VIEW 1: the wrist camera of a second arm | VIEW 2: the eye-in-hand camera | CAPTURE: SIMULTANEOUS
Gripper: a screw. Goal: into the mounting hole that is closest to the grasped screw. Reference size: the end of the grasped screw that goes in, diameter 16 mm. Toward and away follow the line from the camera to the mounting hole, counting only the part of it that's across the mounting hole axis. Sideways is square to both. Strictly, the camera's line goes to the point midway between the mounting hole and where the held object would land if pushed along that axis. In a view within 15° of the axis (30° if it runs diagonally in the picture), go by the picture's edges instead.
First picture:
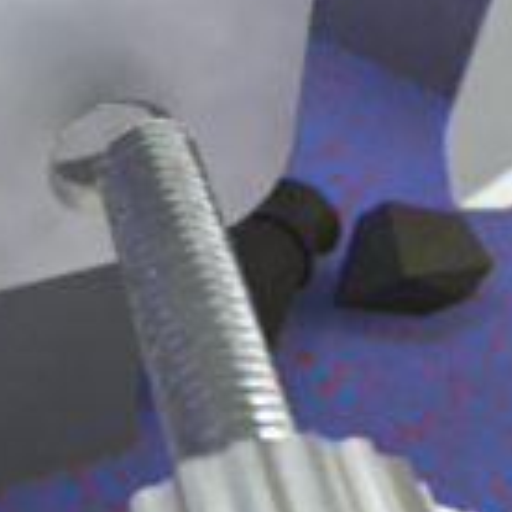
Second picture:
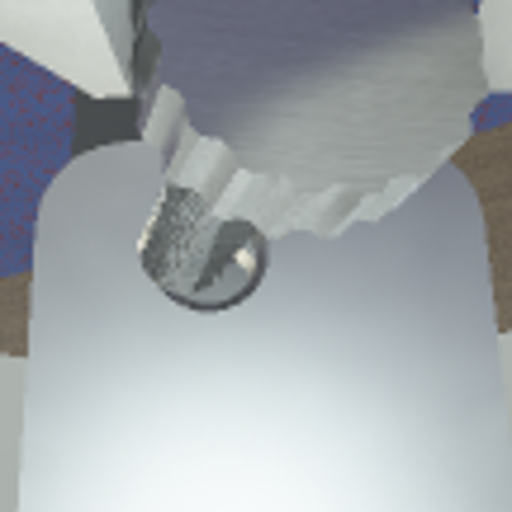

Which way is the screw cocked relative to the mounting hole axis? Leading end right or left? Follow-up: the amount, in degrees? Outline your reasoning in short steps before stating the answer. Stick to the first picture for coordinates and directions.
Leading end at (145, 157)
50 mm back along its center line: (222, 410)
If it were straight, that would be at (305, 390)
The difference has a component of 79.4 px left
At about 8.1 px/mm, that's 79.4 / 8.1 = 9.8 mm
Its tail end leans asin(9.8 / 50) = 11° that way, so its leading end points right
=> 11 degrees right
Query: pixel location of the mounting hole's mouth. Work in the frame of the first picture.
(113, 158)
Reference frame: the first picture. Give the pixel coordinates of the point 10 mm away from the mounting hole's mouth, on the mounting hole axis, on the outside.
(139, 198)
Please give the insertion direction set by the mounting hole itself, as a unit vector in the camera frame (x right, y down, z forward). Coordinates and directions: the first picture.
[-0.34, -0.59, 0.73]
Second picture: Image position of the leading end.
(182, 251)
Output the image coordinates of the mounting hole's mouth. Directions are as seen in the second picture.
(208, 252)
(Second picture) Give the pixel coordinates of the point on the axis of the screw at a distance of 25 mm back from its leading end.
(211, 205)
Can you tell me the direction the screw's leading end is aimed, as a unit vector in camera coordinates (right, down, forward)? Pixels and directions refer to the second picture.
[-0.21, 0.43, 0.88]
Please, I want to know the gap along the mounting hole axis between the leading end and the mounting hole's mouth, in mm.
1.6
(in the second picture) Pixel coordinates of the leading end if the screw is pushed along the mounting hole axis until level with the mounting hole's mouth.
(182, 253)
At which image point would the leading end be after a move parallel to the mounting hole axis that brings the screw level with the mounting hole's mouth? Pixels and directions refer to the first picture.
(141, 151)
